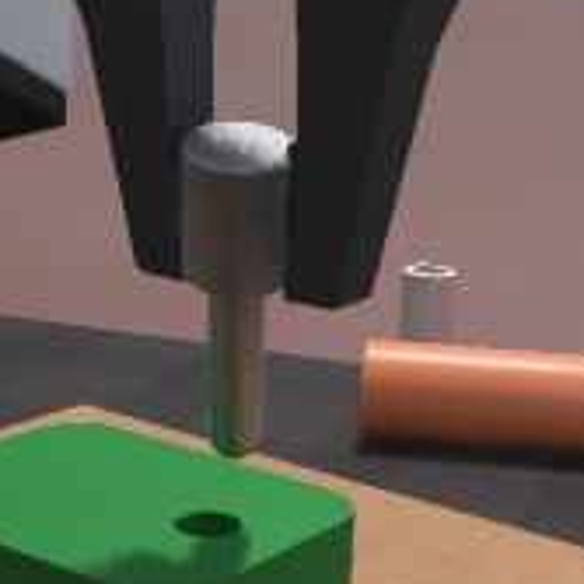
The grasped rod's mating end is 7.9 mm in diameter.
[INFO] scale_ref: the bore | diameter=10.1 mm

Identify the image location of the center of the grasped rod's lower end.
(234, 453)
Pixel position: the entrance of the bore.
(207, 523)
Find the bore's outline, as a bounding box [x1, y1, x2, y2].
[174, 511, 241, 536]
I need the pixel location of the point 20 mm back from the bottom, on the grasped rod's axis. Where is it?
(236, 333)
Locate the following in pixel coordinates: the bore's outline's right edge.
(241, 523)
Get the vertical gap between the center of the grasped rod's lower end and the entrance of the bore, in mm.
10.6
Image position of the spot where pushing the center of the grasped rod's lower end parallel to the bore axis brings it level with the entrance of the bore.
(233, 520)
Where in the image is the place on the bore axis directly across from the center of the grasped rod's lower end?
(207, 456)
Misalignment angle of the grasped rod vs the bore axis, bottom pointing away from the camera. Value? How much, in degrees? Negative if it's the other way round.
16
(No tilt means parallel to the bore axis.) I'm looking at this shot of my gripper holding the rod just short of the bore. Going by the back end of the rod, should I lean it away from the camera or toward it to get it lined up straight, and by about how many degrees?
Away from the camera, 16°
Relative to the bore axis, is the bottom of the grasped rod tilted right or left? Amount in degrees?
0°
